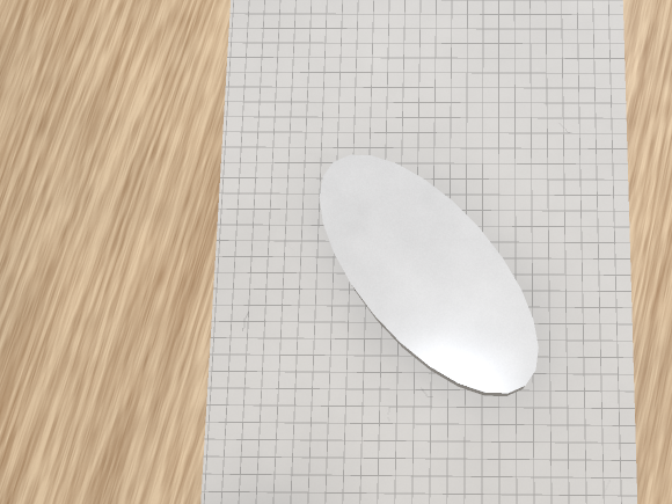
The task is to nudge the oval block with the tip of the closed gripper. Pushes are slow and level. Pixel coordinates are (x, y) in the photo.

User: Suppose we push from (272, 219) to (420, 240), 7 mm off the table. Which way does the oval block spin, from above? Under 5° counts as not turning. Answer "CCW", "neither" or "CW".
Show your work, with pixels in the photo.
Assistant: In the photo, it goes mostly right.
The center of mass is at (427, 274).
The push's line passes above the center of mass.
Pushing right, above the center of mass, turns it clockwise.
Answer: CW
